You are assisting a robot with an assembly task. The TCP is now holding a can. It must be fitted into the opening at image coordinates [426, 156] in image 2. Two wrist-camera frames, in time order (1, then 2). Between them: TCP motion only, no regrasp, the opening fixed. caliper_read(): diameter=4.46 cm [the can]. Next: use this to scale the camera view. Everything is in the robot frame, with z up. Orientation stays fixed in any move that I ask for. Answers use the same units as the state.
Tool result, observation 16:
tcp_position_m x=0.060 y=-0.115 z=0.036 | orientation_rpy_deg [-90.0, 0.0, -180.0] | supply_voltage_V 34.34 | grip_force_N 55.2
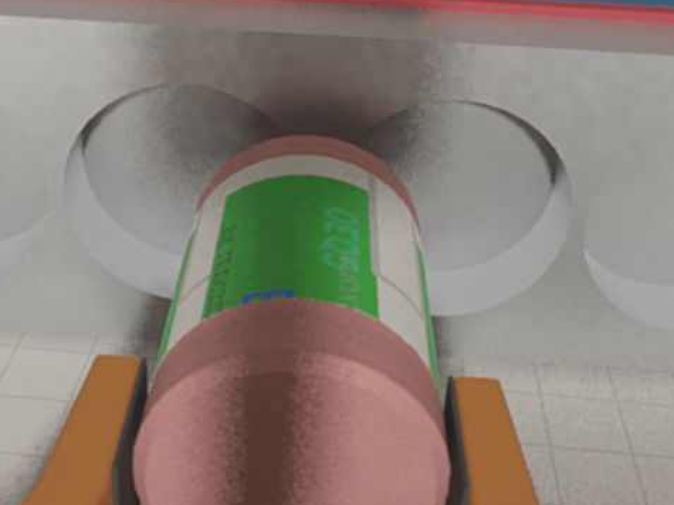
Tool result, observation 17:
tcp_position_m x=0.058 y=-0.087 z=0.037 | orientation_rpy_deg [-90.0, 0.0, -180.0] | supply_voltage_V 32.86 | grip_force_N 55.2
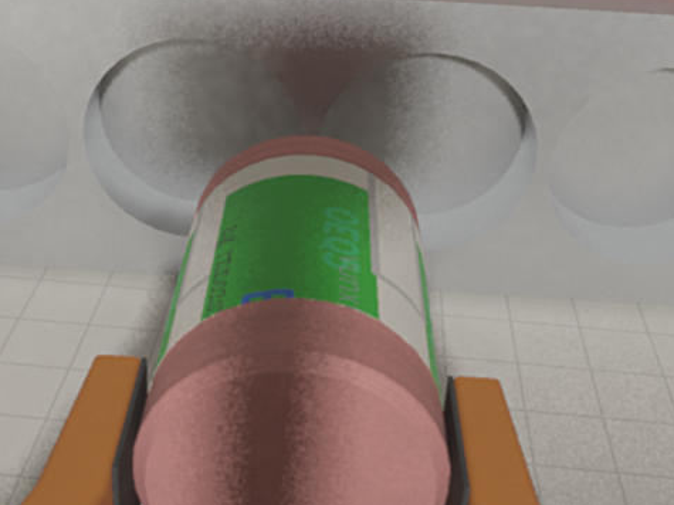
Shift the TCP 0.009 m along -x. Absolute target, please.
x=0.049 y=-0.087 z=0.037
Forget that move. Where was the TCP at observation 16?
x=0.060 y=-0.115 z=0.036
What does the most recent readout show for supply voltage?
32.86 V
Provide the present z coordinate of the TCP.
0.037
